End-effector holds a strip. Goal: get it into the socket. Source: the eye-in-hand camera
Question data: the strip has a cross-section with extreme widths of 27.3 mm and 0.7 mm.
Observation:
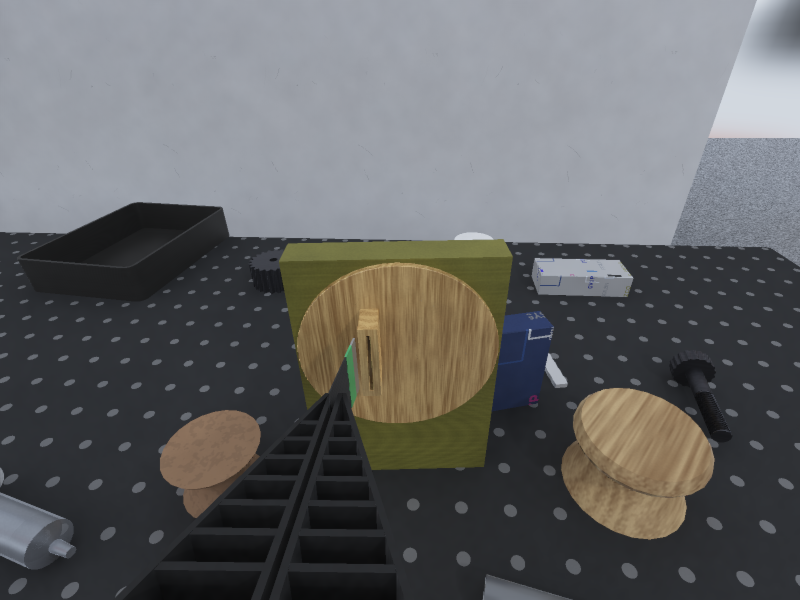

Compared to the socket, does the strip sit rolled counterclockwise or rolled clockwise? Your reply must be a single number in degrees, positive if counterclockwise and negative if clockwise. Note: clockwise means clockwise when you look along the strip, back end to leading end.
-1
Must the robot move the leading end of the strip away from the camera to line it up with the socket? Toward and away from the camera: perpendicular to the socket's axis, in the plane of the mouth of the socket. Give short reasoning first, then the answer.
Leading end at [356, 364], socket at [369, 364]
Gap along the axis ≈ 1.9 mm
Pushed straight in, it lands at [356, 361]
Its miss has a component of 2.5 px toward the camera
Scale that way ≈ 1.95 px/mm
Offset = 2.5 / 1.95 = 1.3 mm
Final answer: yes
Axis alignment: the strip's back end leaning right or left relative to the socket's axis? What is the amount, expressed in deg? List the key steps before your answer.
Leading end at [356, 364]
10 mm back along its center line: [348, 383]
If it were straight, that would be at [354, 382]
The difference has a component of 5.8 px left
At about 2.74 px/mm, that's 5.8 / 2.74 = 2.1 mm
Its back end leans asin(2.1 / 10) = 12° that way, so its leading end points right
Final answer: 12° left
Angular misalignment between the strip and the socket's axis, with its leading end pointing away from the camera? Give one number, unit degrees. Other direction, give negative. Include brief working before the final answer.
If it were straight, the strip would be seen about 42° from end-on
It's seen about 49° from end-on
Its back end leans 49 - 42 = 7° away from the camera, so its leading end points toward the camera
Final answer: -7
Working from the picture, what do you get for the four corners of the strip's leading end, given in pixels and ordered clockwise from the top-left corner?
[353, 338], [354, 338], [359, 387], [357, 387]
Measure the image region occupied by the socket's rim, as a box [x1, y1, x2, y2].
[366, 336, 373, 390]
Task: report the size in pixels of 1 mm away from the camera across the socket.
1.9
